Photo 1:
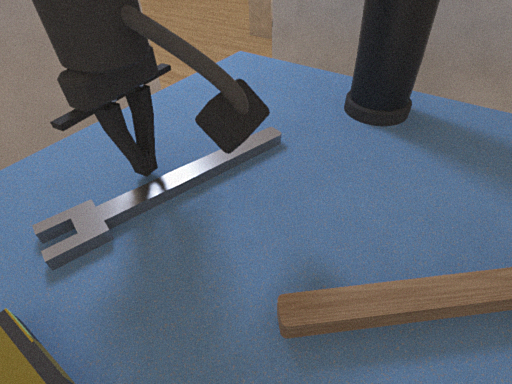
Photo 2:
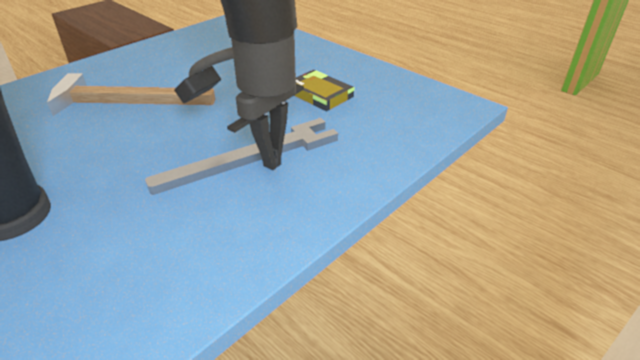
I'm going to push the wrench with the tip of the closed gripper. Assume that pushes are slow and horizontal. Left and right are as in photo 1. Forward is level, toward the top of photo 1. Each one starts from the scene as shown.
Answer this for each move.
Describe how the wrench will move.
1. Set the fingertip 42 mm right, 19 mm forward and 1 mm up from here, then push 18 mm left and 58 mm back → It slides along with almost no turn.
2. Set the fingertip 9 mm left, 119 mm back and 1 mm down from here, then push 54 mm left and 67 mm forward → It slides, and turns clockwise by about 25° (seen from above).
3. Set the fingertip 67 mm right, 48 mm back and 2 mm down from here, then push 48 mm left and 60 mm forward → It slides, and turns counterclockwise by about 25° (seen from above).
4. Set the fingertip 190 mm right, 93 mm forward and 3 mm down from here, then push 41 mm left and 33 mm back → It slides along with almost no turn.
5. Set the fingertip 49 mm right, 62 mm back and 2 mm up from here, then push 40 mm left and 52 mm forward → It slides, and turns clockwise by about 20° (seen from above).
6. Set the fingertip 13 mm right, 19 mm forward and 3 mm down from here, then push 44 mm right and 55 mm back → It slides, and turns clockwise by about 20° (seen from above).
